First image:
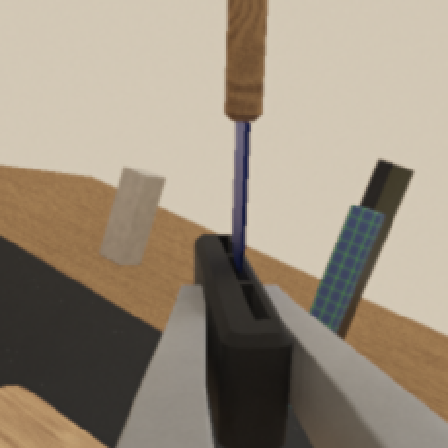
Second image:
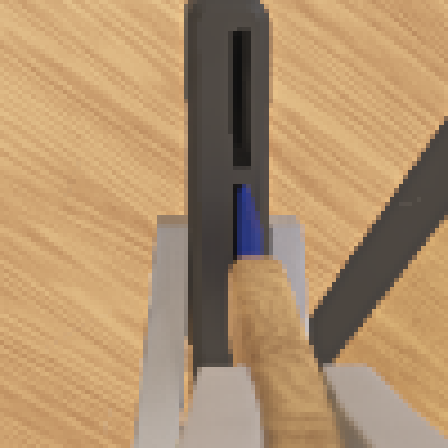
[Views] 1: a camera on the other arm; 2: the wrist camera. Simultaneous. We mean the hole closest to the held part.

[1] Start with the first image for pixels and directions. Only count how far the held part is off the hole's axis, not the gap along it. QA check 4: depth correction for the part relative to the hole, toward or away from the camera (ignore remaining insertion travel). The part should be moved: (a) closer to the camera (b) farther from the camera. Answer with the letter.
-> a
